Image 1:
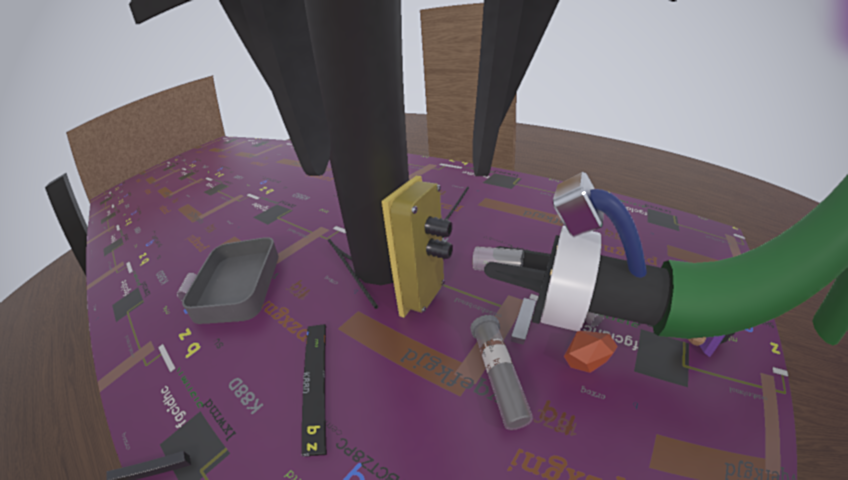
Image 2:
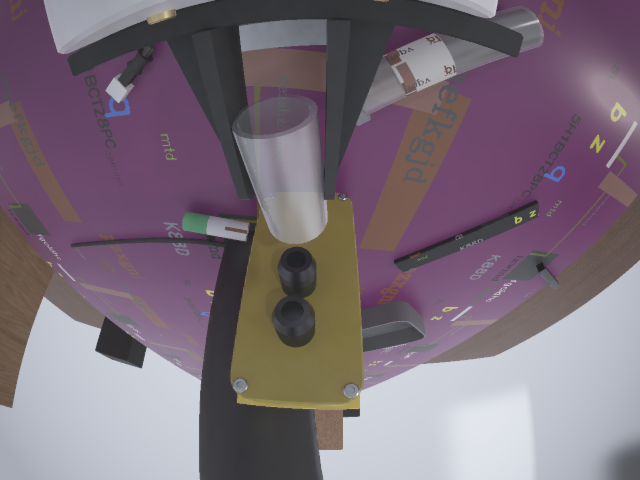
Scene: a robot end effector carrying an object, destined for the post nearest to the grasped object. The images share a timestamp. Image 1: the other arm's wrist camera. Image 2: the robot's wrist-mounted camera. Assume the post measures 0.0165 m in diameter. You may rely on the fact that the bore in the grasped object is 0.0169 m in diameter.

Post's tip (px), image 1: (450, 251)
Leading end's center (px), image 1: (475, 258)
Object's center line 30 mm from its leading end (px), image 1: (510, 261)
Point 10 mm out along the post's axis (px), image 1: (460, 253)
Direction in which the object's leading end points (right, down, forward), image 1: [-0.92, -0.07, 0.39]
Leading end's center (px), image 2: (297, 219)
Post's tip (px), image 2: (296, 259)
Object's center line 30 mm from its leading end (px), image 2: (280, 146)
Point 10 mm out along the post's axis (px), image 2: (294, 244)
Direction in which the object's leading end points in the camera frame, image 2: [0.09, 0.52, 0.85]
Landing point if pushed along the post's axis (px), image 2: (300, 260)
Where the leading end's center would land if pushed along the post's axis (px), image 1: (449, 252)
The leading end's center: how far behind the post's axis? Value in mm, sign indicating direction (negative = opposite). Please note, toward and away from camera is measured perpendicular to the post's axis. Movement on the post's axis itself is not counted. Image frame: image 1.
-1.8
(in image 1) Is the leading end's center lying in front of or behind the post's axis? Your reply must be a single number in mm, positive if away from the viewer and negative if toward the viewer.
-1.8
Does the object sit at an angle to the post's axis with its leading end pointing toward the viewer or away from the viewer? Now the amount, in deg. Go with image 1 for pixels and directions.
Toward, 1°
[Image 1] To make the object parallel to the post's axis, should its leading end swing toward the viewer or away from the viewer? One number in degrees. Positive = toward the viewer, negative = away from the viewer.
-1
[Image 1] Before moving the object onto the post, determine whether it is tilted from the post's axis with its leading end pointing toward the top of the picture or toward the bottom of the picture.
Down
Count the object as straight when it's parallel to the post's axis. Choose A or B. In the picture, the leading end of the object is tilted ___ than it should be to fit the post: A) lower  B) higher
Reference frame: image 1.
A
